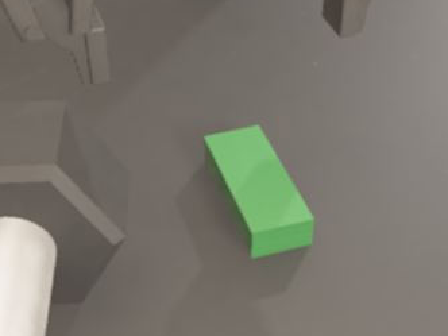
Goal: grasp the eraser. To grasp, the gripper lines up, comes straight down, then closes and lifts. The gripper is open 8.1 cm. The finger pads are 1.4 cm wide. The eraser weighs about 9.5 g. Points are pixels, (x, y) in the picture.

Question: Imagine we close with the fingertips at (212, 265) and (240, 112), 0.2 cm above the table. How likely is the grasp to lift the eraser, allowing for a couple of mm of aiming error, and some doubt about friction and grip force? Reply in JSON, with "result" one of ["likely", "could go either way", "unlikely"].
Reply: {"result": "could go either way"}
